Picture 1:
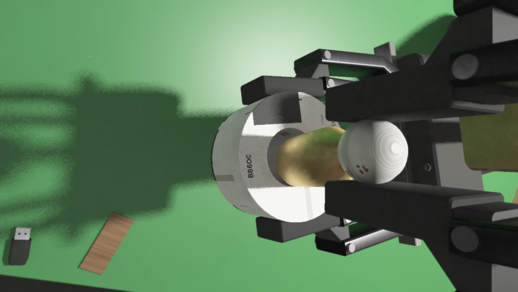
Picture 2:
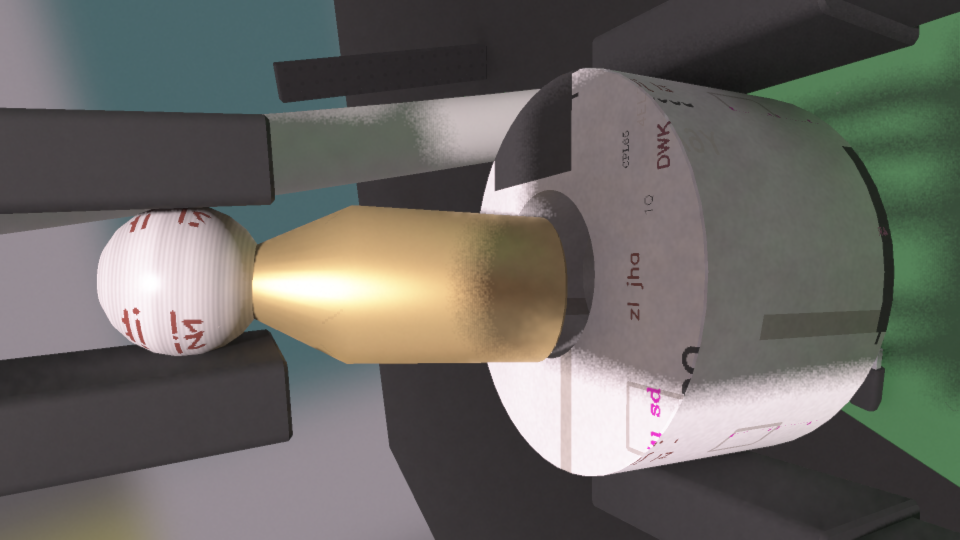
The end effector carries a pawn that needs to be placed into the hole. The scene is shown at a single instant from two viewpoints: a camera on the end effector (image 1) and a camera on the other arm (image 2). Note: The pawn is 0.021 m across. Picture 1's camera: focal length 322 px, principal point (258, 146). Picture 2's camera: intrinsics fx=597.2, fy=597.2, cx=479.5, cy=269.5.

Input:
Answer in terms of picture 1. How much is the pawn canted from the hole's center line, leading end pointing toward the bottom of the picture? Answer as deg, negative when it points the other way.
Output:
+2

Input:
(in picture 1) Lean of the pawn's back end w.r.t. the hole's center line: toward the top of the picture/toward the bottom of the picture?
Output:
up

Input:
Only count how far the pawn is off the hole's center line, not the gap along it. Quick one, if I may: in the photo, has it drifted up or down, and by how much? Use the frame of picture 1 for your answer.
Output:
Down, 2 mm

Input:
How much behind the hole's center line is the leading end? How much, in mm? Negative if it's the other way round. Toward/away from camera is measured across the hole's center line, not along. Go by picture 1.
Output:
+1

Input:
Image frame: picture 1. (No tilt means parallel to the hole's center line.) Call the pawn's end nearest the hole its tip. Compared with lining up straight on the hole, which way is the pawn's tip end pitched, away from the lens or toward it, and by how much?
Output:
Away from the lens, 9°
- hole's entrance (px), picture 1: (292, 156)
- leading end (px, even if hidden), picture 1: (298, 161)
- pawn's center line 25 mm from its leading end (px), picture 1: (330, 157)
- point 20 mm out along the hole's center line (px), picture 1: (323, 153)
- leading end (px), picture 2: (539, 289)
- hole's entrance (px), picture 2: (544, 274)
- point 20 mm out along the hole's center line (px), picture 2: (417, 274)
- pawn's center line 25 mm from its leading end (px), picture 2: (365, 284)
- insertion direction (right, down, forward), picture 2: [0.91, 0.00, 0.43]
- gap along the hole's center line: 2 mm
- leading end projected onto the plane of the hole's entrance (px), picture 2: (549, 289)
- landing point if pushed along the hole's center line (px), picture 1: (295, 161)
